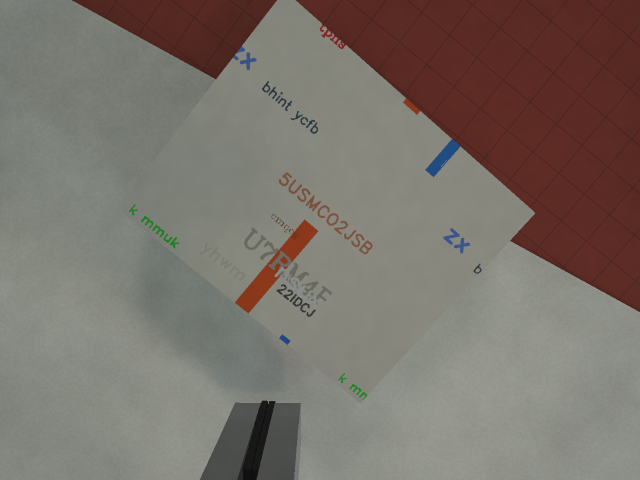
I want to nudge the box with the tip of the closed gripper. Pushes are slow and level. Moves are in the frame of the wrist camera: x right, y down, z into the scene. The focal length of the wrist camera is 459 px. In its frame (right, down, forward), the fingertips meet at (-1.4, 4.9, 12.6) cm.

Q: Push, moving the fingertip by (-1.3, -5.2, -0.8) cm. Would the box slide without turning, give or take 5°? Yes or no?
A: No

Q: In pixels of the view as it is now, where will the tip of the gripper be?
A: (215, 227)

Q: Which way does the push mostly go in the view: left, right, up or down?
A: up

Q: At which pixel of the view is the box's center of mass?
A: (325, 206)

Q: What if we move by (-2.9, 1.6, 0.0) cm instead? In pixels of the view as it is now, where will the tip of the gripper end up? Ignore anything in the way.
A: (163, 475)

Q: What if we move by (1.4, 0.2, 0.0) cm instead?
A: (319, 425)
